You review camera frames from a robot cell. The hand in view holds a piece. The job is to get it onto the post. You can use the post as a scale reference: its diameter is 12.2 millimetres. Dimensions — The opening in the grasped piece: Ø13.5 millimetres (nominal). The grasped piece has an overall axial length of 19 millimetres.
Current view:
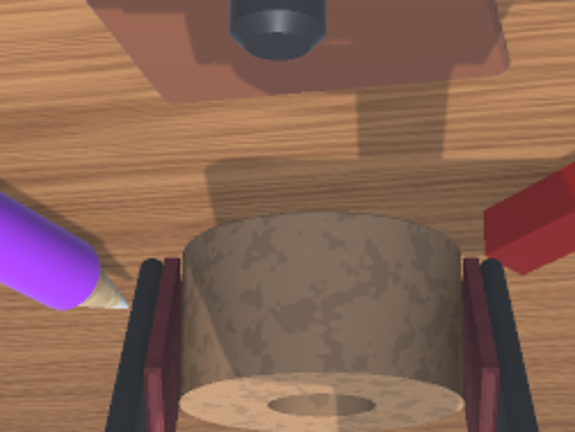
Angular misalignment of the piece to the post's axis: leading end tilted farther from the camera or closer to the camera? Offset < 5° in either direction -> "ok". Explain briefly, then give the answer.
If it were straight, the piece would be seen about 72° from end-on
It's seen about 72° from end-on
Its tail end leans 72 - 72 = 0°
So: ok
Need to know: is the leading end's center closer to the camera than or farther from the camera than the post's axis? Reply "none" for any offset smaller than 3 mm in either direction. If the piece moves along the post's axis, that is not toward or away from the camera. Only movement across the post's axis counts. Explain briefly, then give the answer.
Leading end at (321, 256), post at (277, 46)
Gap along the axis ≈ 24.2 mm
Pushed straight on, it lands at (321, 79)
Its miss has a component of 32.6 px farther from the camera
Scale that way ≈ 3.29 px/mm
Offset = 32.6 / 3.29 = 9.9 mm
So: Farther
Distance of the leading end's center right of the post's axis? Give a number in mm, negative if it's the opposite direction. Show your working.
Leading end at (321, 256), post at (277, 46)
Gap along the axis ≈ 24.2 mm
Pushed straight on, it lands at (321, 79)
Its miss has a component of 43.9 px right
Scale that way ≈ 7.82 px/mm
Offset = 43.9 / 7.82 = 5.6 mm
So: 5.6
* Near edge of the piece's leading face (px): (323, 210)
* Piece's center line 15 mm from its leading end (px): (321, 371)
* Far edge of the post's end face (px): (278, 60)
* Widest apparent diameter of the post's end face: 65 px
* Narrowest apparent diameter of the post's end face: 28 px
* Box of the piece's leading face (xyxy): [183, 210, 460, 294]
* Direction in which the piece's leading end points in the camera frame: [0.00, -0.97, 0.25]
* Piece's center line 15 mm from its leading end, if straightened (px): (321, 371)
